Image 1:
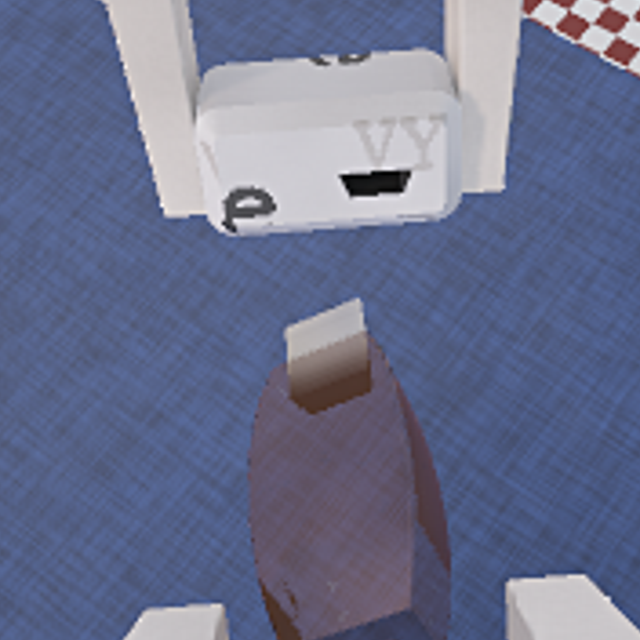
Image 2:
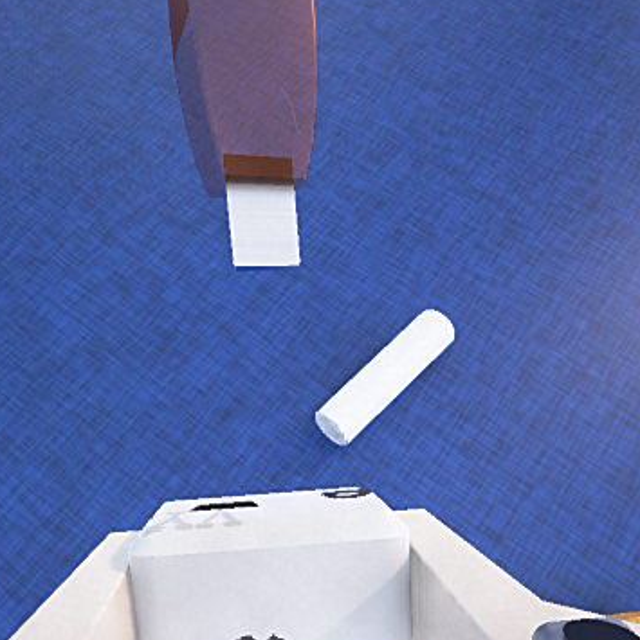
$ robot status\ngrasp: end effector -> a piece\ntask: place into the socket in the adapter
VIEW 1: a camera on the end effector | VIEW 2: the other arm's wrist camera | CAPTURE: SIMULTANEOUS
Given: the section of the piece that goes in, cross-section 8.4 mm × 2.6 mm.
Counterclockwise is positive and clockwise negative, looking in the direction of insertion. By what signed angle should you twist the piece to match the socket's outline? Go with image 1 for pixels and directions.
-20°
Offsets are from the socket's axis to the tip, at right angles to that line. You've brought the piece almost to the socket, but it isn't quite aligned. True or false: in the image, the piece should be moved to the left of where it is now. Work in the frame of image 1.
False
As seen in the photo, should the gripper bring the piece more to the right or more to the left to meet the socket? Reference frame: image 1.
It should bring it more to the right.
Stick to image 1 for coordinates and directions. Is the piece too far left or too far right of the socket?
left
